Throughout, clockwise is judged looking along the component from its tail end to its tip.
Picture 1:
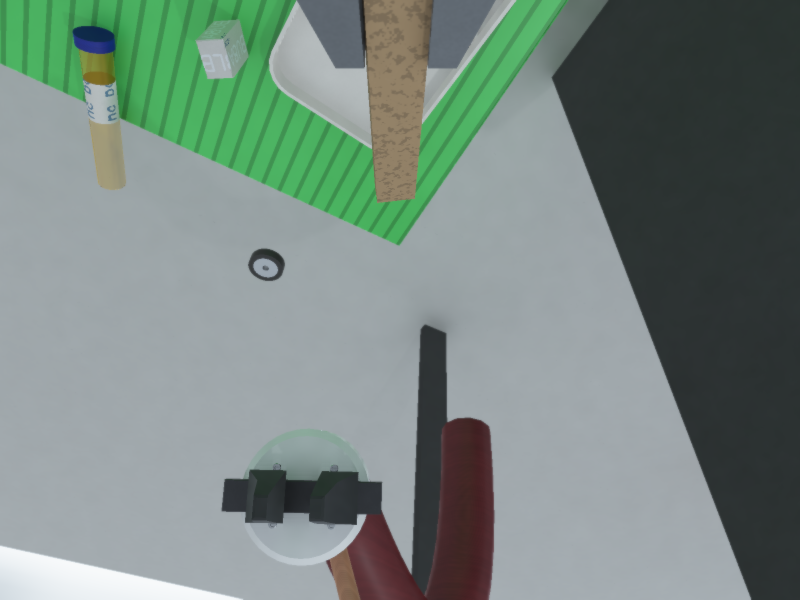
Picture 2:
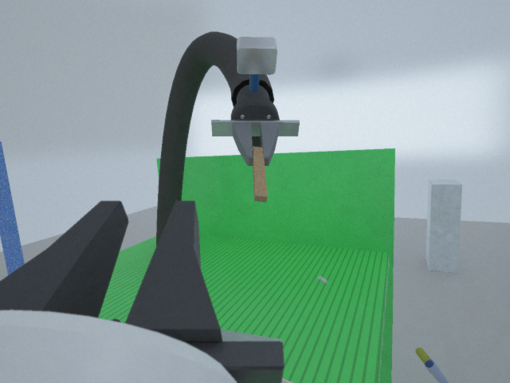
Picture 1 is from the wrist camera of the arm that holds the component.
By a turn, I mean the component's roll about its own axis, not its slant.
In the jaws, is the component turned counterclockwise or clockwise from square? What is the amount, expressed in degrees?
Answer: counterclockwise, 7°
